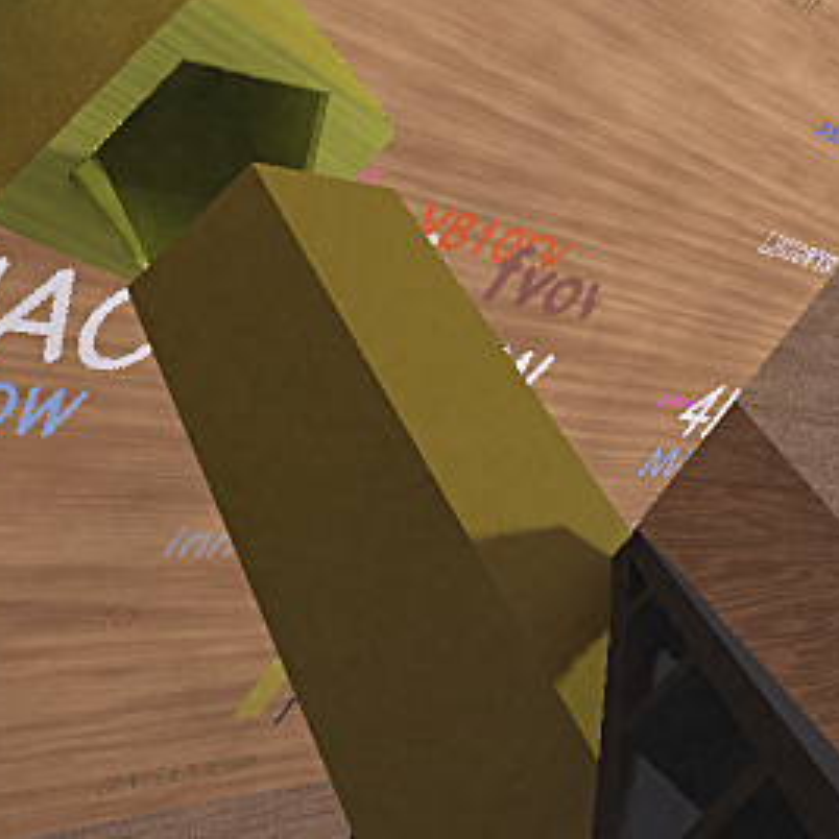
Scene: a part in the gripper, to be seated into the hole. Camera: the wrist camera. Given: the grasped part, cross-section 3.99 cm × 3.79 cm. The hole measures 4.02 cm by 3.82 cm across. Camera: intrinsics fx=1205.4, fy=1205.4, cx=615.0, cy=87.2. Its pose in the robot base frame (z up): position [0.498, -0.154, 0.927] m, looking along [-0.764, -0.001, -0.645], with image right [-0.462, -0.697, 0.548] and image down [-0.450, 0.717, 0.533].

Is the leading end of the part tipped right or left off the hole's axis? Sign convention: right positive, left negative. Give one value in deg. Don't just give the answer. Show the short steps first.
Leading end at [272, 266]
50 mm back along its center line: [416, 530]
If it were straight, that would be at [423, 524]
The difference has a component of 8.3 px left
At about 8.67 px/mm, that's 8.3 / 8.67 = 1.0 mm
Its rear end leans asin(1.0 / 50) = 1° that way, so its leading end points right
=> 1

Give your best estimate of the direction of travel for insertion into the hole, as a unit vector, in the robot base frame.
[0.00, 0.00, -1.00]

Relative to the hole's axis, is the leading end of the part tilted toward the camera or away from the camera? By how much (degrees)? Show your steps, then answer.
If it were straight, the part would be seen about 47° from end-on
It's seen about 47° from end-on
Its rear end leans 47 - 47 = 0°
=> 0°

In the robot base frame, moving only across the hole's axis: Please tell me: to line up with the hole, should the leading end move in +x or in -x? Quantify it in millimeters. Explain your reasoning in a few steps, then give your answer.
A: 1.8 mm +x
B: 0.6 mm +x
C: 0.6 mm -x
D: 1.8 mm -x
Move right ≈ -0.8 mm, along [-0.40, -0.92, 0.00]
Move away from the camera ≈ -1.6 mm, along [-0.92, 0.40, 0.00]
x: -0.8 × -0.4 + -1.6 × -0.92 = 1.8 mm
=> A

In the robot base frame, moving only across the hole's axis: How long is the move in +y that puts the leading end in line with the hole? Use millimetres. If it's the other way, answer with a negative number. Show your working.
Move right ≈ -0.8 mm, along [-0.40, -0.92, 0.00]
Move away from the camera ≈ -1.6 mm, along [-0.92, 0.40, 0.00]
y: -0.8 × -0.92 + -1.6 × 0.4 = 0.1 mm
=> 0.1
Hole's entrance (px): [209, 168]
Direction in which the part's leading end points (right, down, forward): [-0.53, -0.55, 0.65]
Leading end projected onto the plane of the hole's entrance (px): [218, 172]
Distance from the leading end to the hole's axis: 1.8 mm
